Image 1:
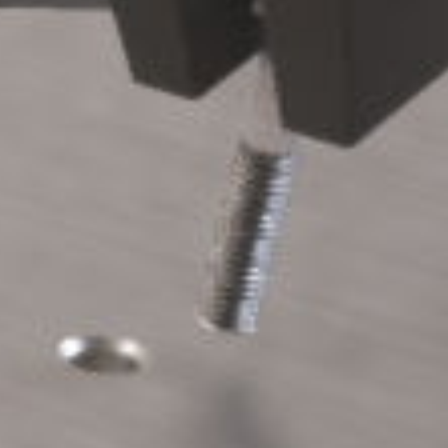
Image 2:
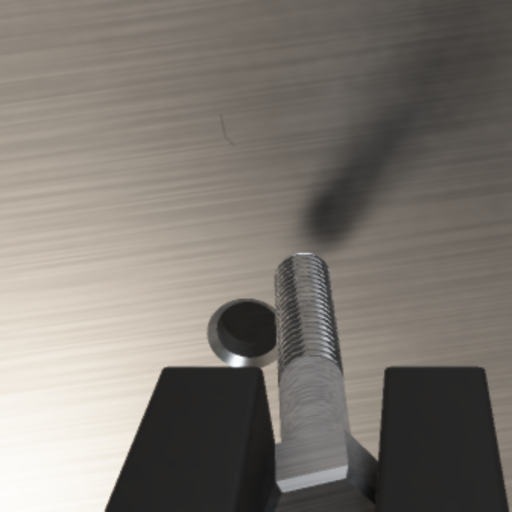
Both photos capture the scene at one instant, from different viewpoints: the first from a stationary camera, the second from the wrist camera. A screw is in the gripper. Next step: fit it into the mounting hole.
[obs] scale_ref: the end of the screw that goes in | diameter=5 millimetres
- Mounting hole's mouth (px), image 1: (105, 355)
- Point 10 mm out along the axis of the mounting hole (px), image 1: (117, 242)
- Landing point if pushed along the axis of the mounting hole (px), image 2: (305, 259)
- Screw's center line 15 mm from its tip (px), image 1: (267, 158)
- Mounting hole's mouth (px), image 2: (247, 334)
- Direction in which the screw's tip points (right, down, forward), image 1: [-0.08, 0.85, 0.53]
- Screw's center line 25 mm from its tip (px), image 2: (317, 454)
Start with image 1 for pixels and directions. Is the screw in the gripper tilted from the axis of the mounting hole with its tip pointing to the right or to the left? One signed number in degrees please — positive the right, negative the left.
-6
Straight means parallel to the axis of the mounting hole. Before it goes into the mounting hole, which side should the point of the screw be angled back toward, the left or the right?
It should be angled back toward the right.
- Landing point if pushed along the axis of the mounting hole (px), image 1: (221, 355)
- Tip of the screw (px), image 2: (302, 275)
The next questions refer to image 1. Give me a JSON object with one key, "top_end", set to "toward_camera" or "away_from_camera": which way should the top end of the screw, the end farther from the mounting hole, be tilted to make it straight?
{"top_end": "away_from_camera"}
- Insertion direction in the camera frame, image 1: [-0.01, 0.91, 0.42]
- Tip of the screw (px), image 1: (225, 320)
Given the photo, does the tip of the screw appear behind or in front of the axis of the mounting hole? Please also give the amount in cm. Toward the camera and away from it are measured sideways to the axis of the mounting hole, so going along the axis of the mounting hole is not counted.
Behind, 0.25 cm
